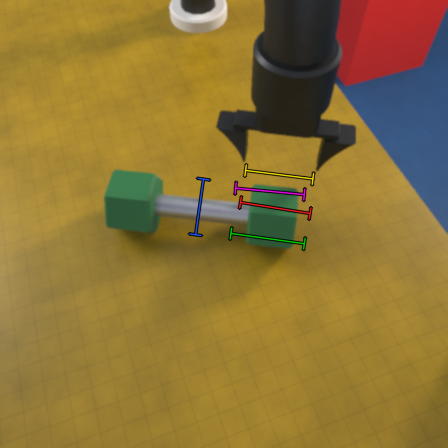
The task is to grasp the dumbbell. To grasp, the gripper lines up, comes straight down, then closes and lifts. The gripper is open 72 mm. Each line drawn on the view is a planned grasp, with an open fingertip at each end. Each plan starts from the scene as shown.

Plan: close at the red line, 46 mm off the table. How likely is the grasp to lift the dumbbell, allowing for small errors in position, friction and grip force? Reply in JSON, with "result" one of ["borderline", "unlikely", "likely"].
{"result": "unlikely"}

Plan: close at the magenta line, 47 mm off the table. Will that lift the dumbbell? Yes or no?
No
